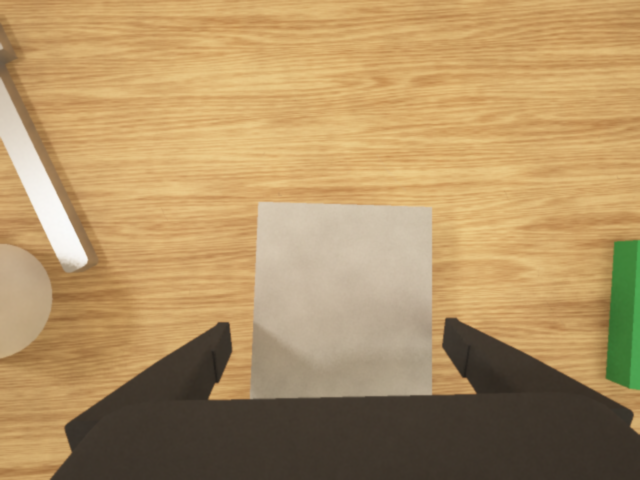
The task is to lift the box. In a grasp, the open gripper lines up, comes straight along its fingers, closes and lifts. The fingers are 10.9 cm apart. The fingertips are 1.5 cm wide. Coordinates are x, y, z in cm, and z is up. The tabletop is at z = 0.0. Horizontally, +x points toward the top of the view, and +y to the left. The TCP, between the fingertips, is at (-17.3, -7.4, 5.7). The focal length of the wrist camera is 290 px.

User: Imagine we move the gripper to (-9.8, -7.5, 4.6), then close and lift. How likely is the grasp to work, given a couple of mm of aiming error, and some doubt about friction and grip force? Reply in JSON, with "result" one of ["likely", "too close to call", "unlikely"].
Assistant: {"result": "too close to call"}

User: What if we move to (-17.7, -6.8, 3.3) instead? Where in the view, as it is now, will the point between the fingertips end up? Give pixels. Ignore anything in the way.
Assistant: (326, 331)

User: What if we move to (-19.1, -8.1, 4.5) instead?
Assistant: (350, 361)

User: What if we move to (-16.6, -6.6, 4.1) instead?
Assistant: (323, 314)

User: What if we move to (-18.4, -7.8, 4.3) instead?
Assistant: (344, 347)

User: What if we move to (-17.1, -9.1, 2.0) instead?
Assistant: (361, 315)
